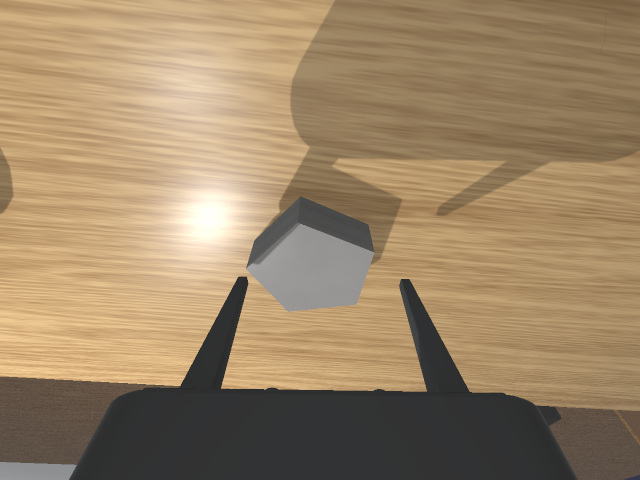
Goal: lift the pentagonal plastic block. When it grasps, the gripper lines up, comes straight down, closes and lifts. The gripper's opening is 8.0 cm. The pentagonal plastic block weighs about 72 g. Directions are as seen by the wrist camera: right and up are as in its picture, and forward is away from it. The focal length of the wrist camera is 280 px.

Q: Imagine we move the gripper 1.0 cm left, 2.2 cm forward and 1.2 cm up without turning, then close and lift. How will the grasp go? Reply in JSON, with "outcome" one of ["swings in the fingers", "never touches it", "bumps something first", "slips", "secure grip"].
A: {"outcome": "secure grip"}

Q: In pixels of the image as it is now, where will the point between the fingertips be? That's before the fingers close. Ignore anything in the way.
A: (307, 256)

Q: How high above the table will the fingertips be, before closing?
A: 0.9 cm
